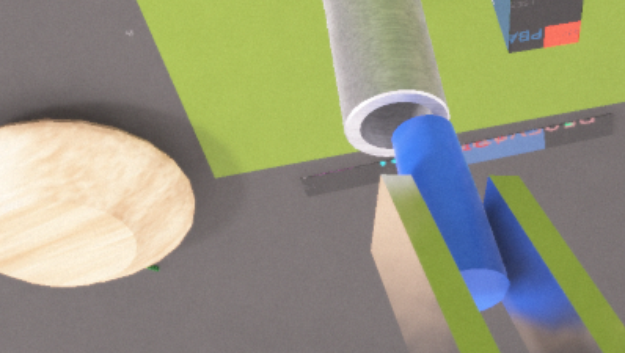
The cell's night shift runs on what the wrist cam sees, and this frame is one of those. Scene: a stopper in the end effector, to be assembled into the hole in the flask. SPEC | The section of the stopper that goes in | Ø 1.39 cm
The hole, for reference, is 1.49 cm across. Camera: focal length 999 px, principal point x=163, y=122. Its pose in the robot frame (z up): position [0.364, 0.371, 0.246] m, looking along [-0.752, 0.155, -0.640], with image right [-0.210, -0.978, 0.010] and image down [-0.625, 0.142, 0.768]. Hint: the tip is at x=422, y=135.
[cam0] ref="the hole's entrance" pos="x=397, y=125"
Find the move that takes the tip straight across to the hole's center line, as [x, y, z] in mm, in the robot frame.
[0.6, 4.6, 0.0]
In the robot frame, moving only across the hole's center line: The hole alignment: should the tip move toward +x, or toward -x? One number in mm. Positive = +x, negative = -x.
0.6
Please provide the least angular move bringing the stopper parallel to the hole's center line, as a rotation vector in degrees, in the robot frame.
[-2, -2, 0]
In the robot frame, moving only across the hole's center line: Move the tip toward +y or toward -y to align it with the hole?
+y
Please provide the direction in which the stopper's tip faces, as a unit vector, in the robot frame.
[-0.03, 0.03, -1.00]
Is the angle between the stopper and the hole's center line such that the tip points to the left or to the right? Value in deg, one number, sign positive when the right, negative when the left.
-2
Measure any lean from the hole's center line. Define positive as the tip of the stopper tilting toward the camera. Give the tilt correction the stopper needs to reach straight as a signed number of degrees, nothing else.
2
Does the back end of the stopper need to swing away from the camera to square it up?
Yes
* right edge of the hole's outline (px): x=434, y=118
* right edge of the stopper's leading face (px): x=453, y=128
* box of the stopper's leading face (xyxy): [392, 114, 453, 154]
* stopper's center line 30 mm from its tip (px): x=458, y=261
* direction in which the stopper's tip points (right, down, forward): [-0.04, -0.74, 0.67]
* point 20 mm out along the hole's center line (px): x=414, y=207
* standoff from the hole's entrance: 2.8 mm
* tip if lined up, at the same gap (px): x=399, y=136
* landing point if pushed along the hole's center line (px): x=420, y=124
